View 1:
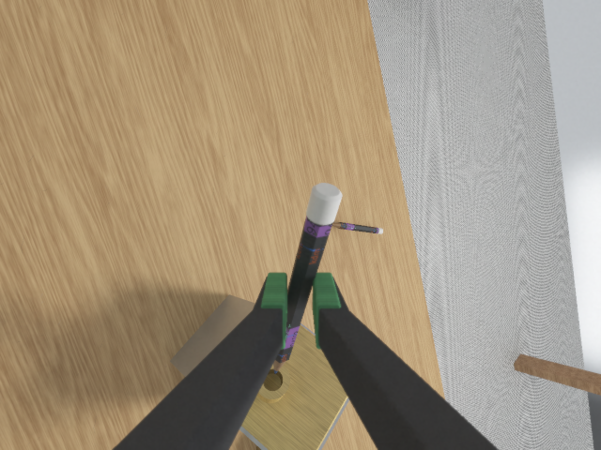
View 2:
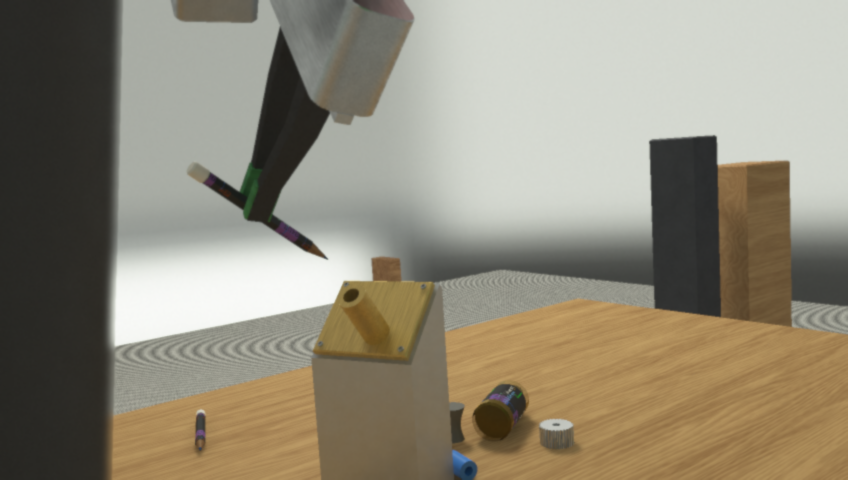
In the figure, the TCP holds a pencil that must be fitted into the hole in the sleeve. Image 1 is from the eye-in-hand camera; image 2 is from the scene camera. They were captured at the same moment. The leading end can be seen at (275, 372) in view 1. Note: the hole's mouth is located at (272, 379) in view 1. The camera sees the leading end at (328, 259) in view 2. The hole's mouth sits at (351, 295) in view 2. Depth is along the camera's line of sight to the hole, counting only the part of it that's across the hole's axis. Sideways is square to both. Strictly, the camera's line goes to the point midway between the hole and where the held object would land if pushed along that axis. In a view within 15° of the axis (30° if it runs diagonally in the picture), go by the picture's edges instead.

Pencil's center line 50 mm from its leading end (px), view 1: (293, 309)
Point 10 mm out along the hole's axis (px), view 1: (273, 377)
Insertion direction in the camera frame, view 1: [-0.09, 0.51, 0.85]
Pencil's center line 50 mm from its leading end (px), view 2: (267, 219)
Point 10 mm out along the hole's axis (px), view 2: (345, 286)
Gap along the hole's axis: 37.5 mm
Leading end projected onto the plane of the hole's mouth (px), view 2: (351, 294)
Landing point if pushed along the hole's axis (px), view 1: (272, 381)

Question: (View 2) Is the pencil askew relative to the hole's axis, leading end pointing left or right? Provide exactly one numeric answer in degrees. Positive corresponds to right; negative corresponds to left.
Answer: 19

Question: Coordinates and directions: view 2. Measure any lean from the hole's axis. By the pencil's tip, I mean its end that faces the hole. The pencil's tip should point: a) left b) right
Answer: a
